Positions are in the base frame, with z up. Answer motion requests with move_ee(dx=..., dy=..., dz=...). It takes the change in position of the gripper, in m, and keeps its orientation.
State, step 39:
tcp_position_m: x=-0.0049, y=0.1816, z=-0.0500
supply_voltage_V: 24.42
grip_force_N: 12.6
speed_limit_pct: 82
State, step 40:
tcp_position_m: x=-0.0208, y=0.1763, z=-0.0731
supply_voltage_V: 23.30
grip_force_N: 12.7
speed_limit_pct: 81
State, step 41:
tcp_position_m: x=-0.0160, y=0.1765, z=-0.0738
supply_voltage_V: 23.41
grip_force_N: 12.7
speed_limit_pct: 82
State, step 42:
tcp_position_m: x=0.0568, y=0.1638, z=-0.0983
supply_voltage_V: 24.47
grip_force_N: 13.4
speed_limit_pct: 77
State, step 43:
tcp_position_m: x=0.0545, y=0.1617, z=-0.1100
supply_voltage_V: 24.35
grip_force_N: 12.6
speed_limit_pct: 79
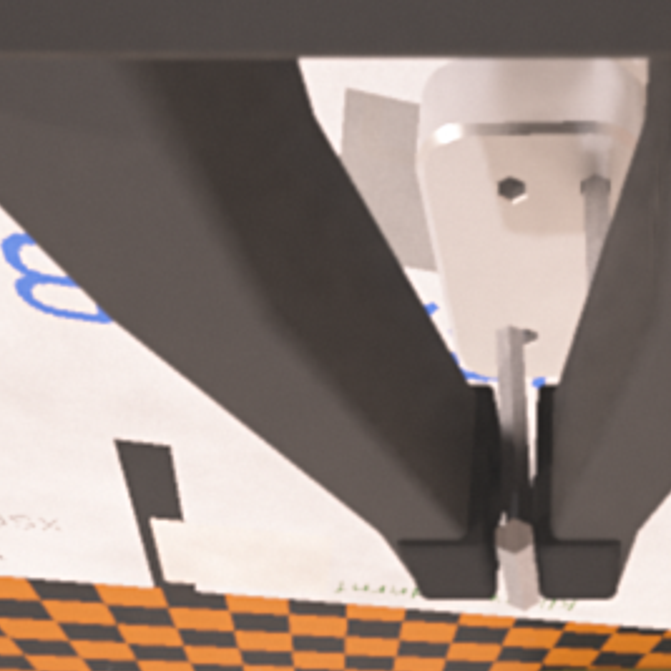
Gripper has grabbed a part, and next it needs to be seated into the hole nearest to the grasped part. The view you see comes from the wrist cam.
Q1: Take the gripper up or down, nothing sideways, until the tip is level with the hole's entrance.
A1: move_ee(dx=0.0000, dy=0.0000, dz=-0.0280)
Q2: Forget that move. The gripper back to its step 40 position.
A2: move_ee(dx=-0.0753, dy=0.0146, dz=0.0369)
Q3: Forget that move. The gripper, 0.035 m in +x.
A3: move_ee(dx=0.0350, dy=0.0000, dz=0.0000)
